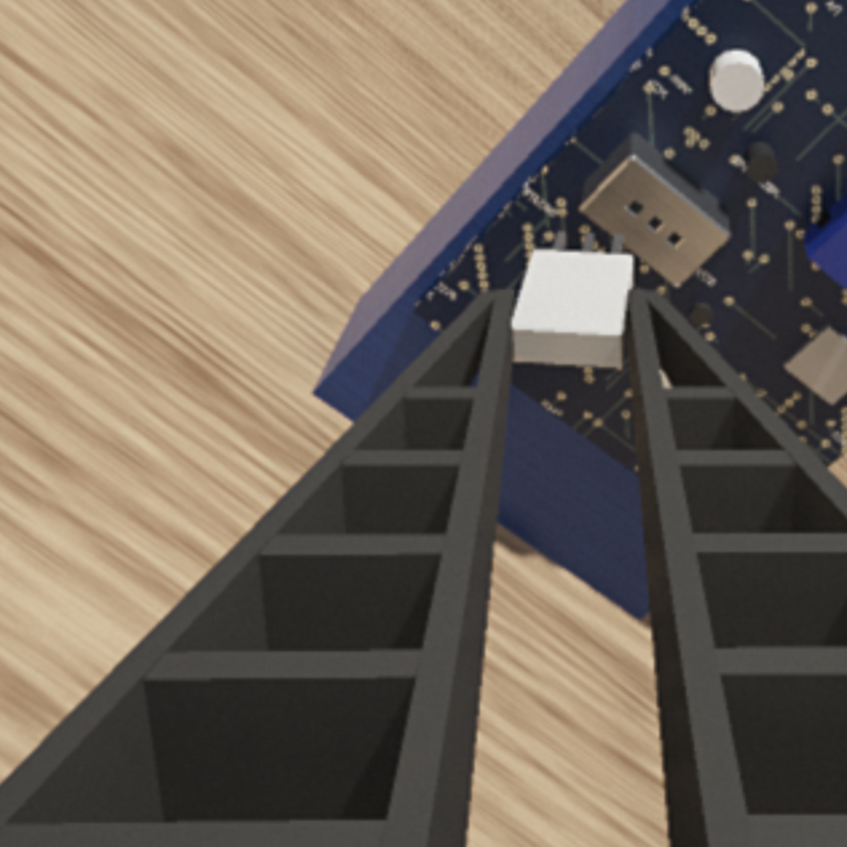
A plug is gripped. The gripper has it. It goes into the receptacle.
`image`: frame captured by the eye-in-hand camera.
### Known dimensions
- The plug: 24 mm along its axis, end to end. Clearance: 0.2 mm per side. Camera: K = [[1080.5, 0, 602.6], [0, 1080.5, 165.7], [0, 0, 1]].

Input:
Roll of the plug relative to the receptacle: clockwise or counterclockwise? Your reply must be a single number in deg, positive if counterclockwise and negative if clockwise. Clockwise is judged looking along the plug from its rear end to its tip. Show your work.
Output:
Across its tip, its midline runs from (557, 235) to (622, 238)
Matched to the receptacle, that would run from (565, 217) to (614, 256)
So it's rolled about 40° counterclockwise
=> +40
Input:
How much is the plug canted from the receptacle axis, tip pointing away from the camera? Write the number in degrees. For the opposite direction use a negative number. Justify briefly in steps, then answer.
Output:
Tip at (590, 237)
20 mm back along its center line: (570, 326)
If it were straight, that would be at (578, 322)
The difference has a component of 4.8 px farther from the camera
At about 8.06 px/mm, that's 4.8 / 8.06 = 0.6 mm
Its rear end leans asin(0.6 / 20) = 2° that way, so its tip points closer to the camera
=> -2
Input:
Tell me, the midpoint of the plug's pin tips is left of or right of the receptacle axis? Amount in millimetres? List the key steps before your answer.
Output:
Tip at (590, 237), receptacle at (655, 224)
Gap along the axis ≈ 12.0 mm
Pushed straight in, it lands at (595, 196)
Its miss has a component of 61.6 px left
Scale that way ≈ 7.46 px/mm
Offset = 61.6 / 7.46 = 8.3 mm
=> left, 8.3 mm
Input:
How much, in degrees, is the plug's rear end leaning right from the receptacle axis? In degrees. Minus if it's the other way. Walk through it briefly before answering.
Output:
Tip at (590, 237)
20 mm back along its center line: (570, 326)
If it were straight, that would be at (578, 322)
The difference has a component of 7.3 px left
At about 9.39 px/mm, that's 7.3 / 9.39 = 0.8 mm
Its rear end leans asin(0.8 / 20) = 2° that way, so its tip points right
=> -2
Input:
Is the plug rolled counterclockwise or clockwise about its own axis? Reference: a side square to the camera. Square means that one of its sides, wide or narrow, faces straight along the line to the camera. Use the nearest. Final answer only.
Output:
counterclockwise
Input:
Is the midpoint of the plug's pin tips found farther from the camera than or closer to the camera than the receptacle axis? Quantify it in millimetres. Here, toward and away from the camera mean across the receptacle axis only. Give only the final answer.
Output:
closer, 3.5 mm
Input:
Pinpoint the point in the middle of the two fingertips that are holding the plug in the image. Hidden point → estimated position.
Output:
(570, 310)
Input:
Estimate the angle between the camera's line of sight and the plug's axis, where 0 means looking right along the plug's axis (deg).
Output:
29°
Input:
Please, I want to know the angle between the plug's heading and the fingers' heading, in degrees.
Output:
10°
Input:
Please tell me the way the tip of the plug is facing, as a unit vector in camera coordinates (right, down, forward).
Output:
[0.09, -0.42, 0.90]
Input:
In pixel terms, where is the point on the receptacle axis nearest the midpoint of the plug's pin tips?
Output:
(654, 267)
